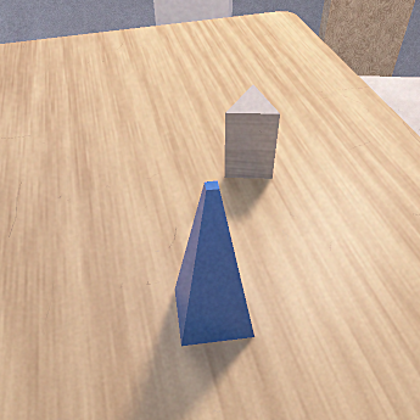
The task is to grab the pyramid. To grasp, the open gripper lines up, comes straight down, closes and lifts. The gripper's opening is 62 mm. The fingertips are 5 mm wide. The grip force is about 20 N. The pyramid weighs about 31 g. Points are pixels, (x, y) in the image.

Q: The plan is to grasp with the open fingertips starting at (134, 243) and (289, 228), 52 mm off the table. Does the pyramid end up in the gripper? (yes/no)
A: yes
